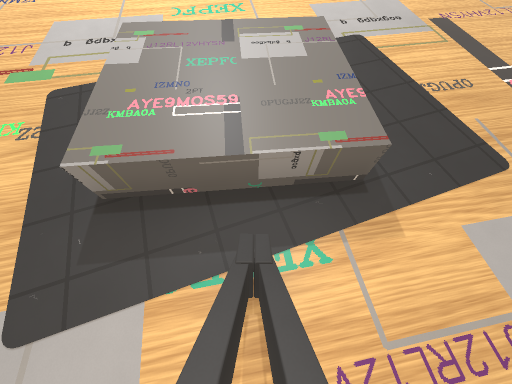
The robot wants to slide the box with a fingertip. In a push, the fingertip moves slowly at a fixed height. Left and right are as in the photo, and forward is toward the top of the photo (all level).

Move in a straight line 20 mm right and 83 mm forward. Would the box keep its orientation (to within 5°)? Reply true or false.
false

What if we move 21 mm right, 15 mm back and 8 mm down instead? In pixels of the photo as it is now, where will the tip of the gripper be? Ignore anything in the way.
(287, 277)
